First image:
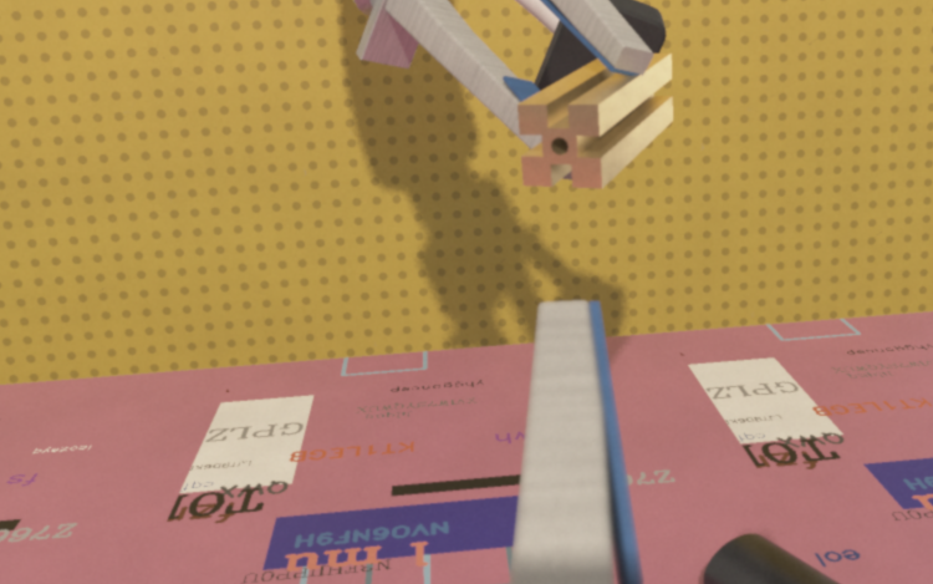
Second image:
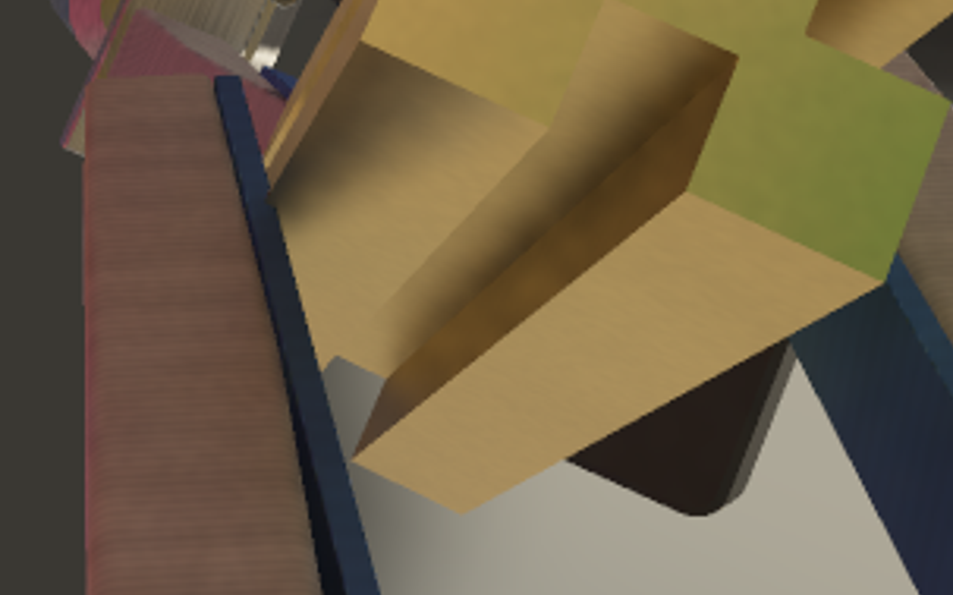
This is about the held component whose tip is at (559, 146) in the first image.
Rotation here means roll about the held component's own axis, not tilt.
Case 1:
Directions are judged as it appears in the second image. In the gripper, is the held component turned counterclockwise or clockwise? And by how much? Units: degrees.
clockwise, 29°

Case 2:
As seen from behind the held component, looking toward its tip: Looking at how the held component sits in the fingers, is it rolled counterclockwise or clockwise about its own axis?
clockwise

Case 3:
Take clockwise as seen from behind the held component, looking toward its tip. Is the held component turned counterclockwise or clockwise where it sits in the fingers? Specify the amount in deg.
clockwise, 29°

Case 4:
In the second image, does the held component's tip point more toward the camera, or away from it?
away

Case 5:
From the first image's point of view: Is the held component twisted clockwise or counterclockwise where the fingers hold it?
counterclockwise
